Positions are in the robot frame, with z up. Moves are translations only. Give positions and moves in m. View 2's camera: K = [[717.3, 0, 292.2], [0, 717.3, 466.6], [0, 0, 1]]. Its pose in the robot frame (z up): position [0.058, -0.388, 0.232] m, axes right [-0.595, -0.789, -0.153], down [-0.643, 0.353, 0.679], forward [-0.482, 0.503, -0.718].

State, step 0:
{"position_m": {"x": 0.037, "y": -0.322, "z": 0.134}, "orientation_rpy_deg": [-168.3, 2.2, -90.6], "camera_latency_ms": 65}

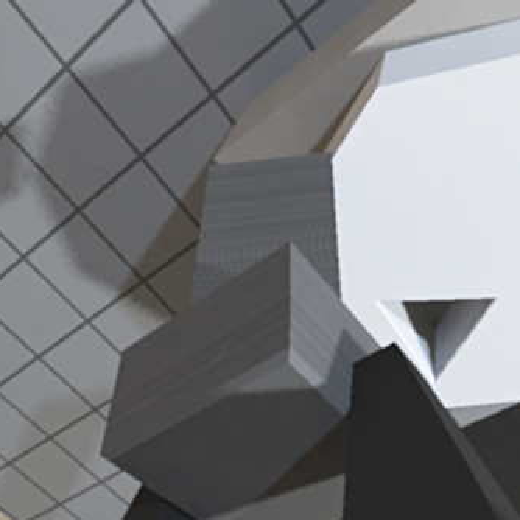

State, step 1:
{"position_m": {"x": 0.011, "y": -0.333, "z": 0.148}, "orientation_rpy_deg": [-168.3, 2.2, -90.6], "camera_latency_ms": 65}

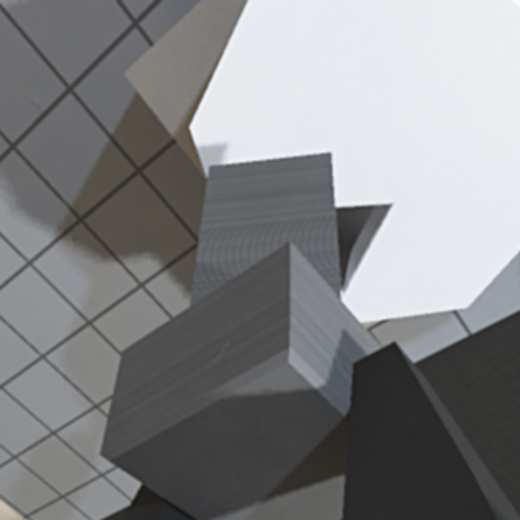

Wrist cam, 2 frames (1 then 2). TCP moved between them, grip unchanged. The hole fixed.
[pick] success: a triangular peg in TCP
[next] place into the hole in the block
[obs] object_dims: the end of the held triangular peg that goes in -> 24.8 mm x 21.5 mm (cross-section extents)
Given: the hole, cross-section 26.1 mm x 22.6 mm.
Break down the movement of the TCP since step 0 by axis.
{"x": -0.026, "y": -0.011, "z": 0.014}

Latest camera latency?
65 ms

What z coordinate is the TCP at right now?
0.148

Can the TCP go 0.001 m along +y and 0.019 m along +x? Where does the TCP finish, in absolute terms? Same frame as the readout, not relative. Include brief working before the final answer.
Now at {"x": 0.011, "y": -0.333, "z": 0.148}
Move by {"x": 0.019, "y": 0.001, "z": 0.000}
x: 0.011 + 0.019 = 0.030
y: -0.333 + 0.001 = -0.332
z: 0.148 + 0.000 = 0.148
Final answer: {"x": 0.030, "y": -0.332, "z": 0.148}

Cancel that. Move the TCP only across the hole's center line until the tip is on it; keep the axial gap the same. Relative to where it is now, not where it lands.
{"x": -0.022, "y": 0.001, "z": 0.000}
